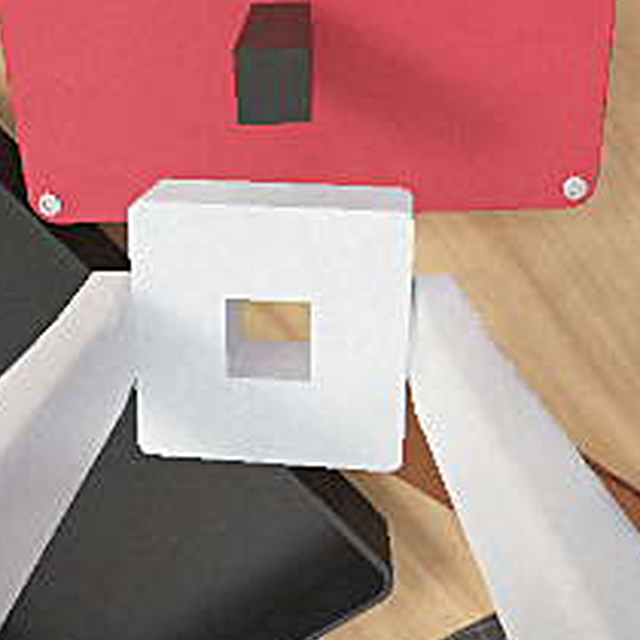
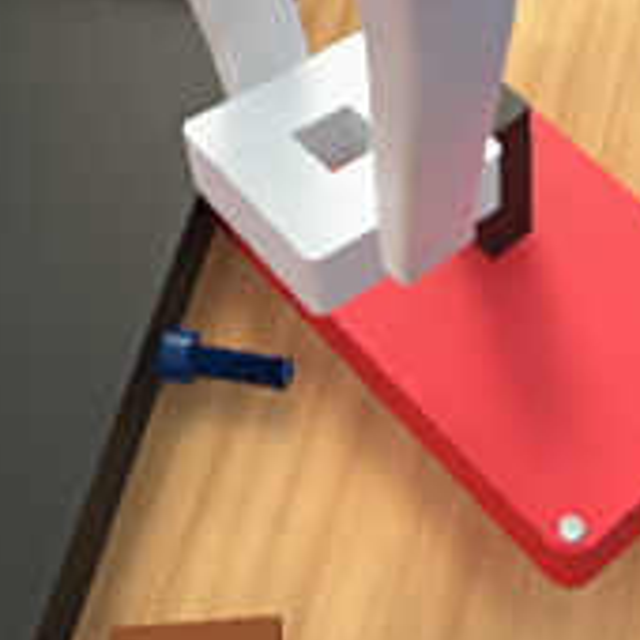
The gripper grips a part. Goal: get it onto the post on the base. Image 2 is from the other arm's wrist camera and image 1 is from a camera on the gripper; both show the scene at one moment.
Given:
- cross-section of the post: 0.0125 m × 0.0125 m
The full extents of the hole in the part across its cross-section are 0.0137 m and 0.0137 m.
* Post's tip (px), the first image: (272, 87)
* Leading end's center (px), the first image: (281, 304)
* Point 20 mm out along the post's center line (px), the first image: (266, 121)
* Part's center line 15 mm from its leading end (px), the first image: (269, 338)
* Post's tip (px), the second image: (489, 104)
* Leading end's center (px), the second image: (345, 194)
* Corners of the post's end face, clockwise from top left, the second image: (446, 103), (491, 71), (531, 105), (486, 139)
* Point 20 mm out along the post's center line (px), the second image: (486, 44)
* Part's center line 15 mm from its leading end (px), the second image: (340, 141)
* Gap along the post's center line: 4.8 mm
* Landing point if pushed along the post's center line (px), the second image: (348, 207)
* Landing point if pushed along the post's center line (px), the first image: (282, 292)
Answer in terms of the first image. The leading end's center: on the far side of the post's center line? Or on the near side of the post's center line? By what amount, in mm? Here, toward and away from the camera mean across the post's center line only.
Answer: Far side, 37.4 mm
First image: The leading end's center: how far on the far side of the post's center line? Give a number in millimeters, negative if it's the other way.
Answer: 37.4
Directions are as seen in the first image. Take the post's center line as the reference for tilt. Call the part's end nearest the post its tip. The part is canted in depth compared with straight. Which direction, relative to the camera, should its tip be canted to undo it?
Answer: Toward the camera
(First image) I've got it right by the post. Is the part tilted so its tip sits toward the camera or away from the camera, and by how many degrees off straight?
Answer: Tip away from the camera, 6°
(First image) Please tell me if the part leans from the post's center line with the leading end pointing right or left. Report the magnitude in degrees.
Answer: Right, 6°
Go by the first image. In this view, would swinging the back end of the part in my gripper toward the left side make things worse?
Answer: Yes
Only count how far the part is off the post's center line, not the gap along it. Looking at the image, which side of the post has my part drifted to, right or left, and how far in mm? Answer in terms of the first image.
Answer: Right, 5.5 mm
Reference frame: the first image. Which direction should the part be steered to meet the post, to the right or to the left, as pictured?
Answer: It should be steered to the left.
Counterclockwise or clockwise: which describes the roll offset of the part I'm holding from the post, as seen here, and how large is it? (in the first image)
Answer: Clockwise, 3°.
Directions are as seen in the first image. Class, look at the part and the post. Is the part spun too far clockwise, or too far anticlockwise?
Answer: clockwise
